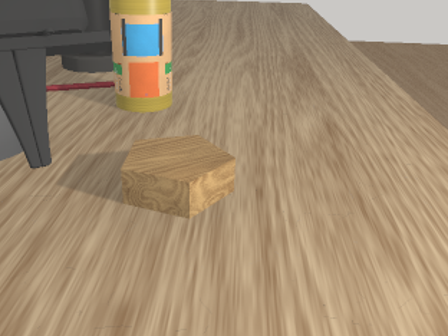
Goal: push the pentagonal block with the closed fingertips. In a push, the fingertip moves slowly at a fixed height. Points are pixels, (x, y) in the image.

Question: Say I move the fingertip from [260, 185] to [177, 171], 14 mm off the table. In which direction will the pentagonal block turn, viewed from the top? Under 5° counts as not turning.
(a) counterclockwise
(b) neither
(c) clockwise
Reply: b
